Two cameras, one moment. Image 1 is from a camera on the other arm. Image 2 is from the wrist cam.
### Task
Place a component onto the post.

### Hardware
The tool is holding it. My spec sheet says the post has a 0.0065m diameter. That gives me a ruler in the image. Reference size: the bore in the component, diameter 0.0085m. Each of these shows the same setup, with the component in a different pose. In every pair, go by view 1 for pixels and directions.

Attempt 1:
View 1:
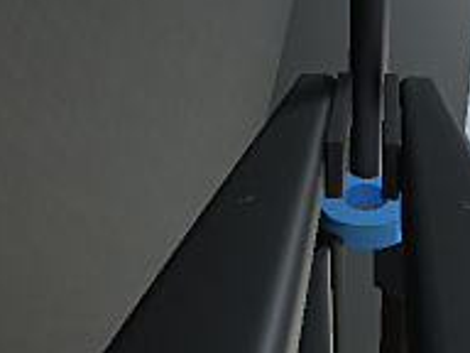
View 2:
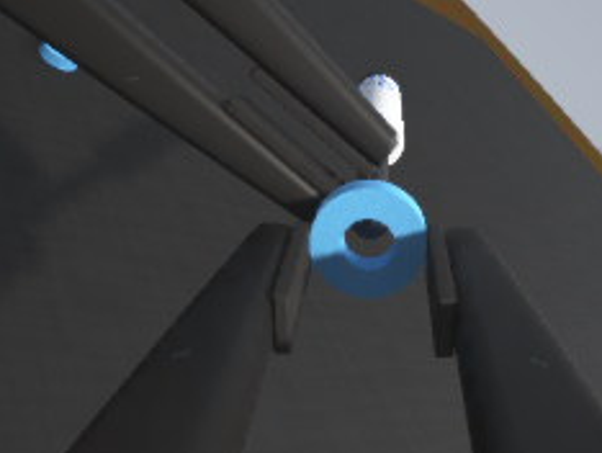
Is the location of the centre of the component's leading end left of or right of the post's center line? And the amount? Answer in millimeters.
0 mm
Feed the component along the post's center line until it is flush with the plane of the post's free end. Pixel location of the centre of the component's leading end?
(366, 168)

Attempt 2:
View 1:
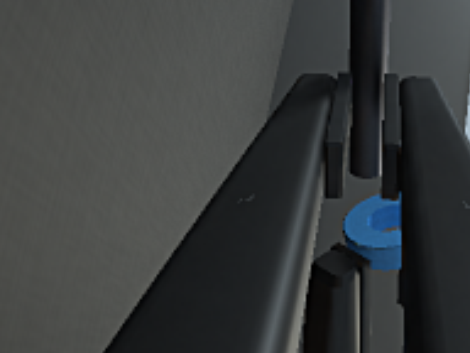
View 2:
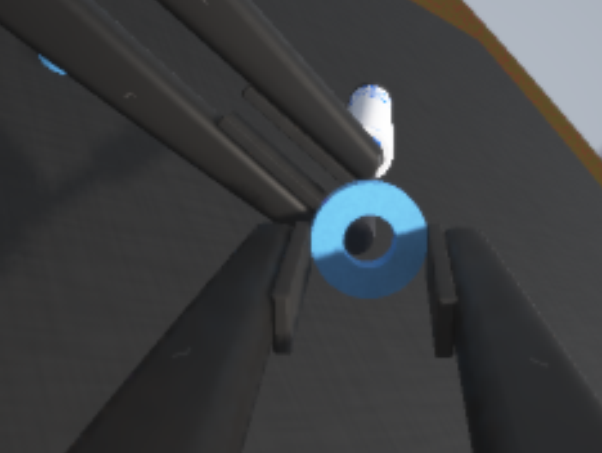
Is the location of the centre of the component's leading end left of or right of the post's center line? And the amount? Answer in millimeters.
5 mm right
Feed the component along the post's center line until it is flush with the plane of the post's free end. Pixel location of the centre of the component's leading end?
(392, 172)

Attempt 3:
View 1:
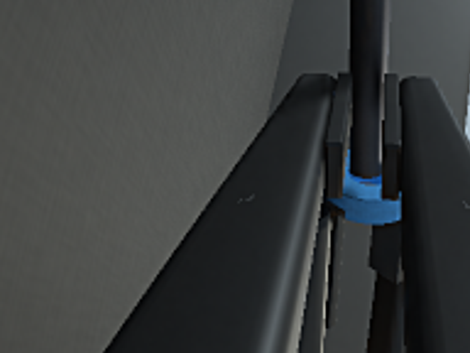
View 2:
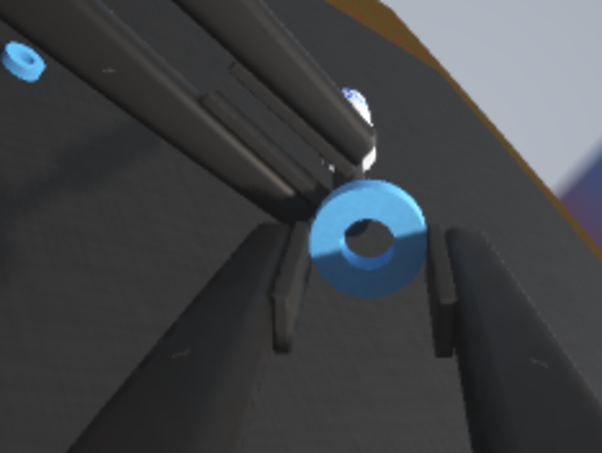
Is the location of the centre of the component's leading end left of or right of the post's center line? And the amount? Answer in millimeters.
1 mm right
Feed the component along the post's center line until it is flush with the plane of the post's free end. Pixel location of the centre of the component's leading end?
(370, 158)

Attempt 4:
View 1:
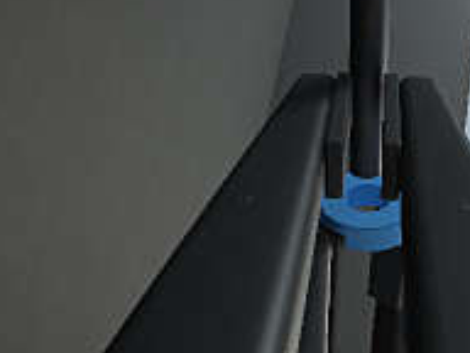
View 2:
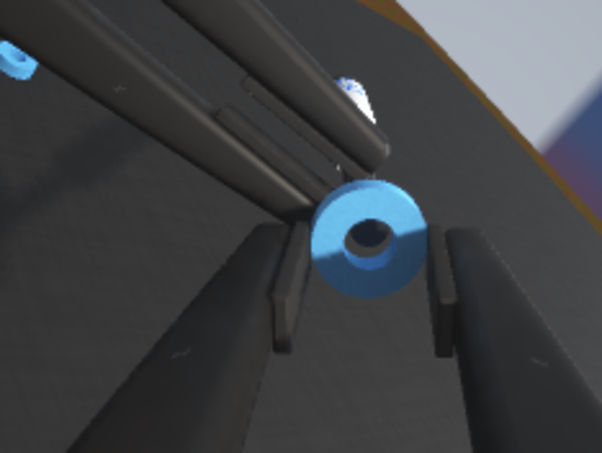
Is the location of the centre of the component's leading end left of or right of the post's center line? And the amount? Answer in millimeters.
0 mm
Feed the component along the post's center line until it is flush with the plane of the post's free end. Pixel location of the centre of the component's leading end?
(368, 172)

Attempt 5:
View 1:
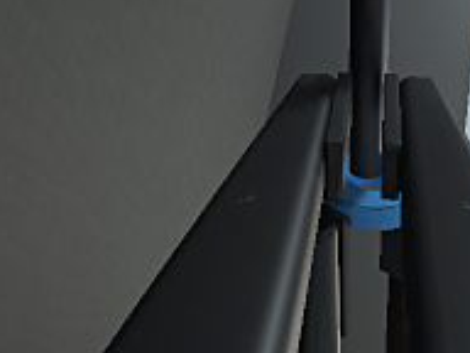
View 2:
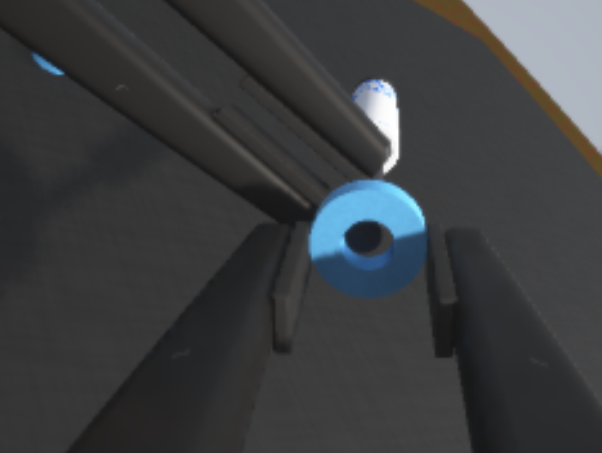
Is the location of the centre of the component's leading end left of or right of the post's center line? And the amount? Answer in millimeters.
1 mm right
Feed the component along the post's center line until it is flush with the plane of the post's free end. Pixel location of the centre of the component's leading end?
(374, 168)
